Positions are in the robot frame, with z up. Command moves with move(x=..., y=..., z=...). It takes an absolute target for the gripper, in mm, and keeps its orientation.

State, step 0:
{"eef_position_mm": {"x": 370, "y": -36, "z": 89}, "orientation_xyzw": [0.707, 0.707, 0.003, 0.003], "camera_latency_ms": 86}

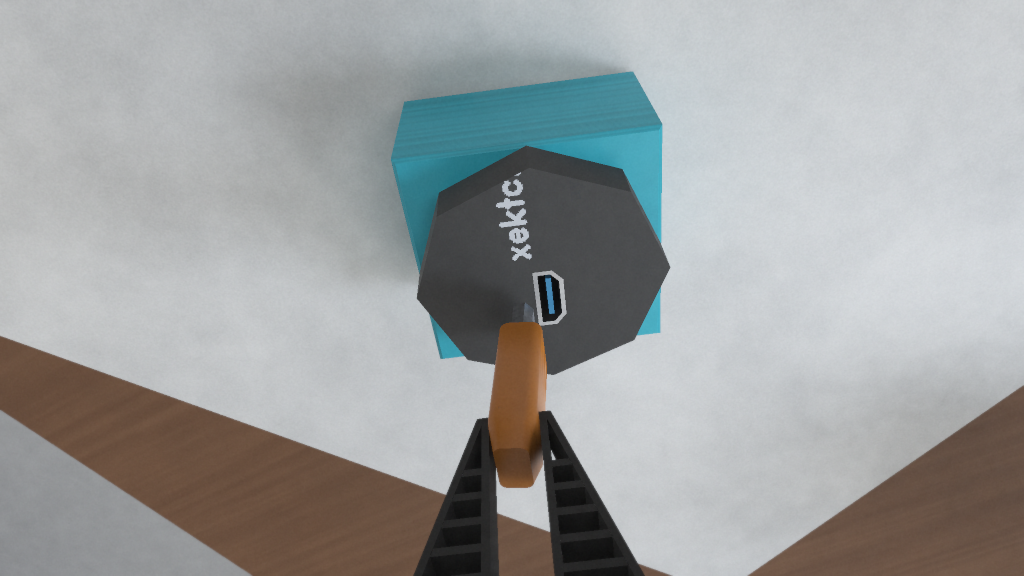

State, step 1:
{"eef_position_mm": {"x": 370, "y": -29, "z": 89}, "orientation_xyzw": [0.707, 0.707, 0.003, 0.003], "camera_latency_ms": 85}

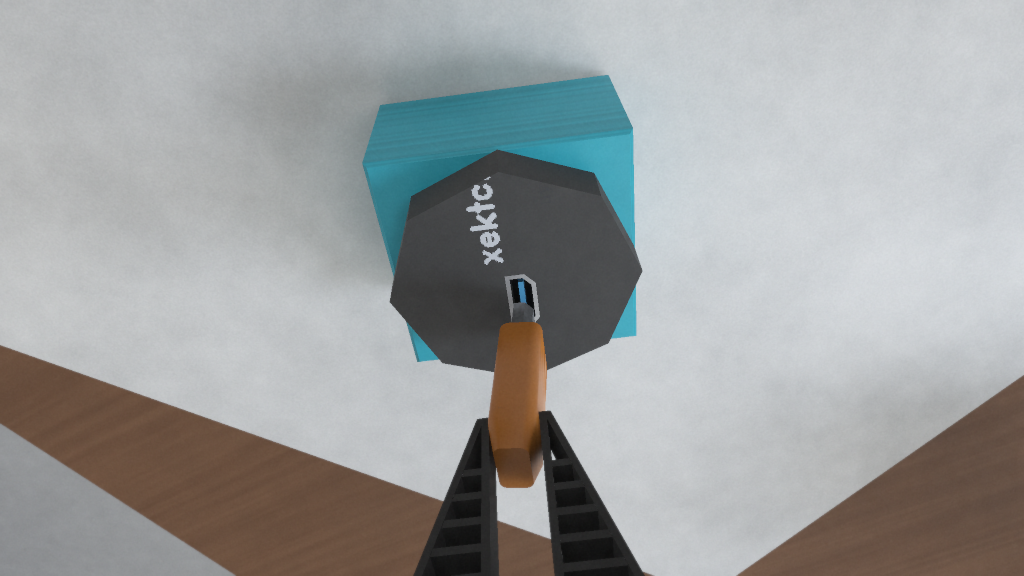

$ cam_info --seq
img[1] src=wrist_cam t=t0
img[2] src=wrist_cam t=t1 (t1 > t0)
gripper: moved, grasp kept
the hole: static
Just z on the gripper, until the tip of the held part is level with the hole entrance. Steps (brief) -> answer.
Now at {"x": 370, "y": -29, "z": 89}
Move by {"x": 0, "y": 0, "z": -5}
x: 370 + 0 = 370
y: -29 + 0 = -29
z: 89 - 5 = 84
=> move(x=370, y=-29, z=84)
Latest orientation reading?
[0.707, 0.707, 0.003, 0.003]
